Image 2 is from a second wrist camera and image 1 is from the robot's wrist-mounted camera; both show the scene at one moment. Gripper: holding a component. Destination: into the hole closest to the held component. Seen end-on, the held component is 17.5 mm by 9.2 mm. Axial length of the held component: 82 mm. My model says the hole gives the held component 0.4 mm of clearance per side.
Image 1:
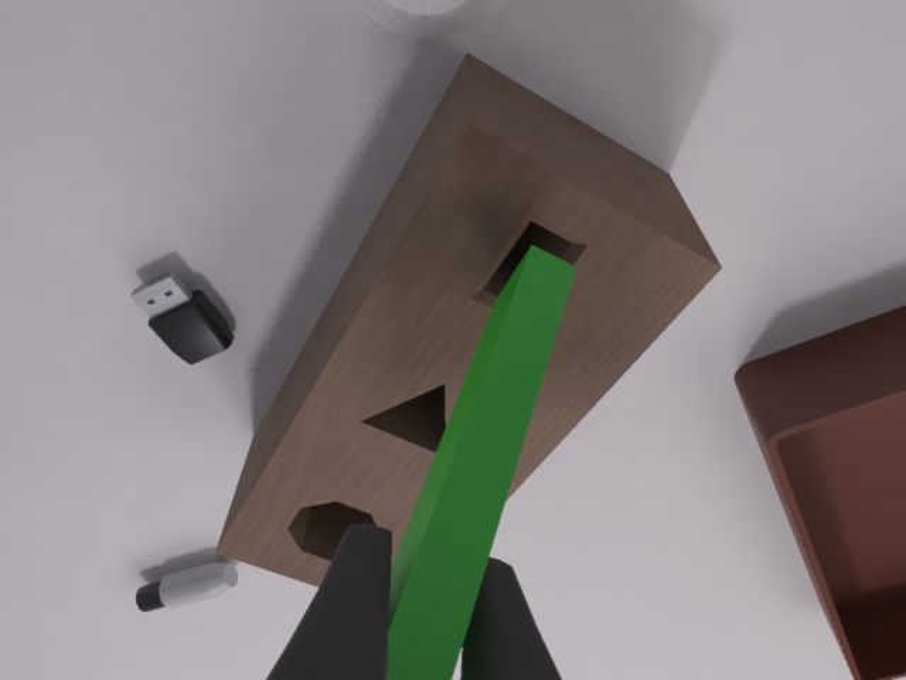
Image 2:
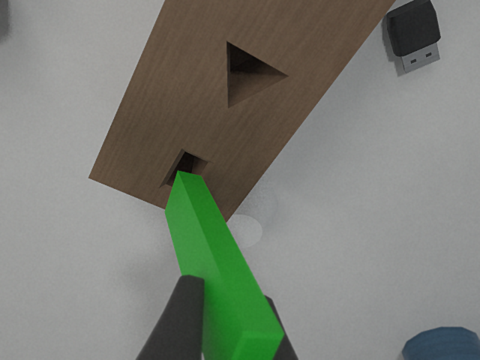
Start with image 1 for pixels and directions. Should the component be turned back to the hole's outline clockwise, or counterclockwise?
clockwise
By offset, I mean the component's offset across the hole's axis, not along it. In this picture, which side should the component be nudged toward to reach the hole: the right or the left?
It should be nudged toward the left.
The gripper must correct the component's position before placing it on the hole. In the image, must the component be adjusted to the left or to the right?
To the left
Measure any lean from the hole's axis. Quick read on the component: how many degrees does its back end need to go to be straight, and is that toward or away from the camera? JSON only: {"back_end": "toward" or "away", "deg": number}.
{"back_end": "toward", "deg": 9}
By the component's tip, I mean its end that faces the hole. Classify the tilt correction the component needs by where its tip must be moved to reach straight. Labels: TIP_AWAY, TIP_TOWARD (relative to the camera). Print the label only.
TIP_AWAY
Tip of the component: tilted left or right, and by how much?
Right by 19°
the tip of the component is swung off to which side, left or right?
right
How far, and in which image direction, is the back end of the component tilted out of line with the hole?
19° to the left
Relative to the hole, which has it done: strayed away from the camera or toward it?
toward
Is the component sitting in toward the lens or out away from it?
in
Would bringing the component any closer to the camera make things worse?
Yes
